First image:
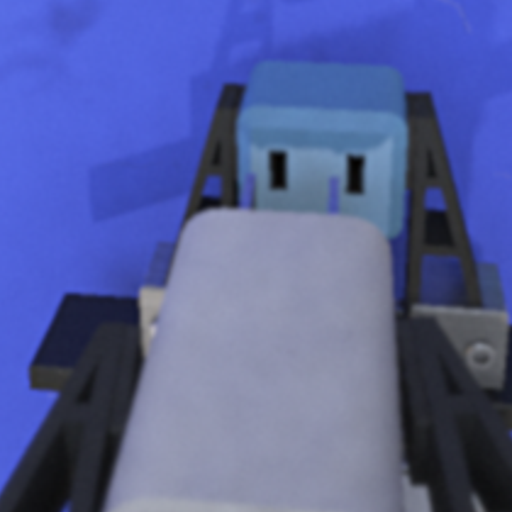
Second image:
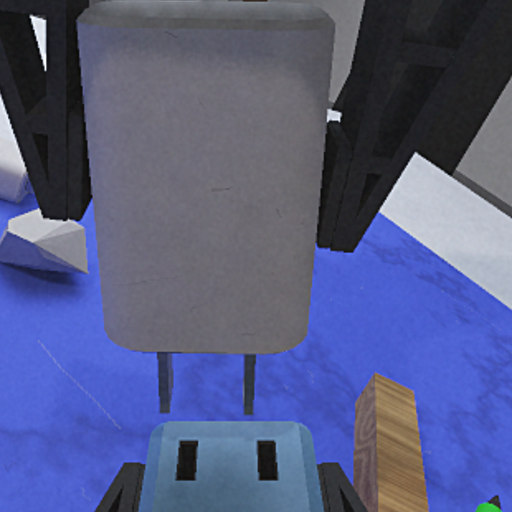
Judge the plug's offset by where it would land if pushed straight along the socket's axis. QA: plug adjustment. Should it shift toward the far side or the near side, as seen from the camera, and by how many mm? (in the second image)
Near side, 3.2 mm
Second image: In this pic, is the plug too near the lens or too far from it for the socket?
Too far
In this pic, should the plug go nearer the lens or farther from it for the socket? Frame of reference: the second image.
Nearer
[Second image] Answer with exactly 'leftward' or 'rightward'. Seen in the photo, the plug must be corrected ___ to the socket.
rightward
